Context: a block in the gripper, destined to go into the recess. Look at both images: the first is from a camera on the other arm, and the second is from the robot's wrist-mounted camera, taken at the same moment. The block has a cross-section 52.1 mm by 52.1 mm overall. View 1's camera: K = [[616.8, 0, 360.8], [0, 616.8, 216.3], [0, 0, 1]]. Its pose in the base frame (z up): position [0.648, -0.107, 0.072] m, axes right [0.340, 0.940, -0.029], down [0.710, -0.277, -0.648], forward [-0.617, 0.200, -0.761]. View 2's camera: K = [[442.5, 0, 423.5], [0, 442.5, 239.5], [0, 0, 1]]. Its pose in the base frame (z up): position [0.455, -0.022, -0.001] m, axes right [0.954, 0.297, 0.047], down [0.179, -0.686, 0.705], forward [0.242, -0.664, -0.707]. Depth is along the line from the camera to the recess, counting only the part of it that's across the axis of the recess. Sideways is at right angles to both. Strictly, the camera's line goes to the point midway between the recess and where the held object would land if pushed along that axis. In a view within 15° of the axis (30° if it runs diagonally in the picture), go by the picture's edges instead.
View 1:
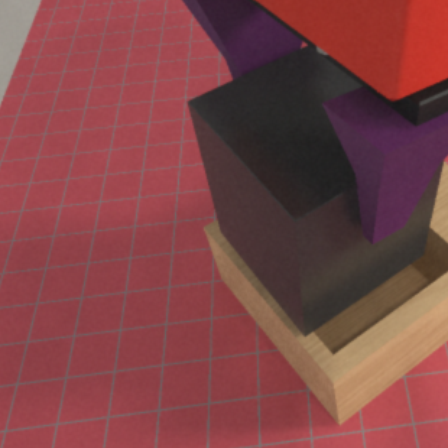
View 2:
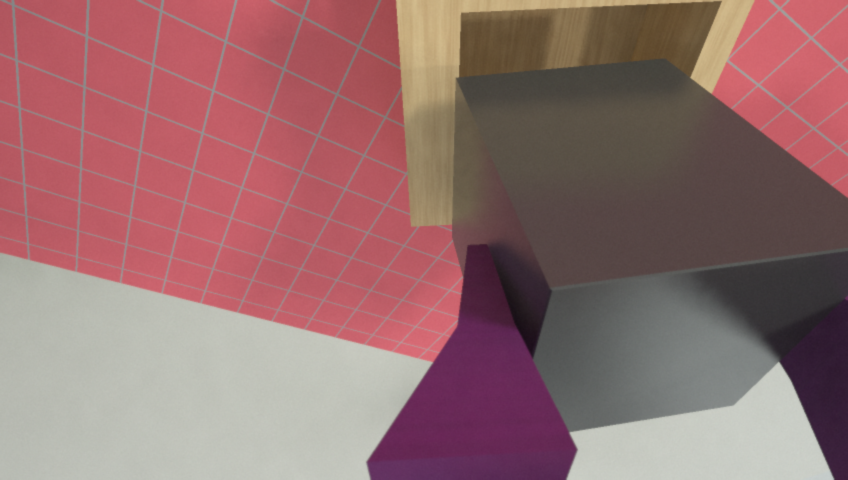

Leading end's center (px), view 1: (321, 244)
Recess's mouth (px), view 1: (349, 250)
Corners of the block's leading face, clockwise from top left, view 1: (220, 233), (335, 167), (423, 255), (305, 337)
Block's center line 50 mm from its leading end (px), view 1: (319, 150)
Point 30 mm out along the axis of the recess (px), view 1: (345, 195)
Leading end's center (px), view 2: (544, 158)
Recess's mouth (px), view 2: (565, 124)
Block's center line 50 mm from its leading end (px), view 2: (627, 298)
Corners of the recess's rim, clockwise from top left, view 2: (460, 12), (722, 0), (639, 202), (454, 211)
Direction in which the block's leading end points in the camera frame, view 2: [-0.14, -0.69, 0.71]
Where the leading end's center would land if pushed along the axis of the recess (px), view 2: (540, 149)
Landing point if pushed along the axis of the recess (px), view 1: (322, 251)
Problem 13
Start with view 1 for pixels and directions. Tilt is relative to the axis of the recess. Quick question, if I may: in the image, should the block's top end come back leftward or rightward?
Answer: It should come back 3.3° leftward.
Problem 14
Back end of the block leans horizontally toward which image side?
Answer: Right
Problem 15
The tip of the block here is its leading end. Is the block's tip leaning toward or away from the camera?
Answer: It's leaning away from the camera.
